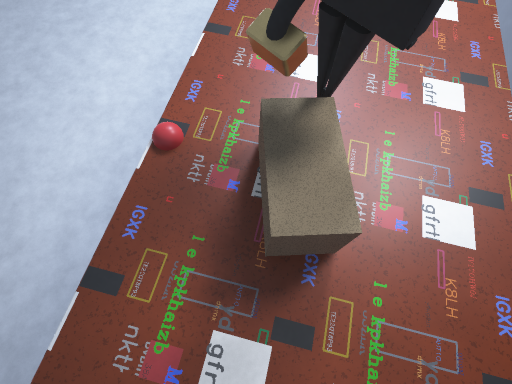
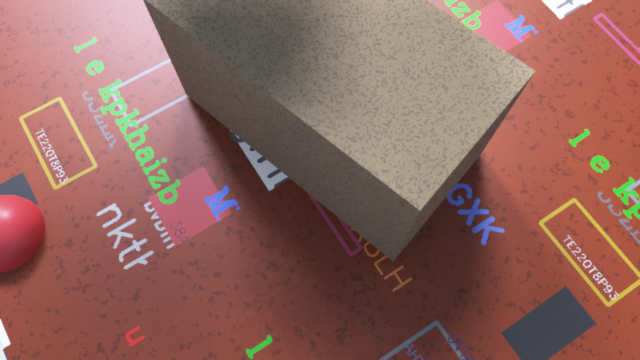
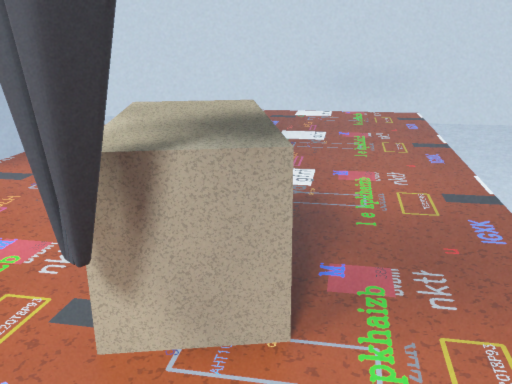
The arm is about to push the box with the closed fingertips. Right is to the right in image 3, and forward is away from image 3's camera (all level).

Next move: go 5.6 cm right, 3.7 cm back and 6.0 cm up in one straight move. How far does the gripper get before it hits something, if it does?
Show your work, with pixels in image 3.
Path of the gripper's tip: (76, 261) to (233, 90)
Height above the table: 5.3 cm to 11.3 cm
Nothing is in the way.
Answer: All the way
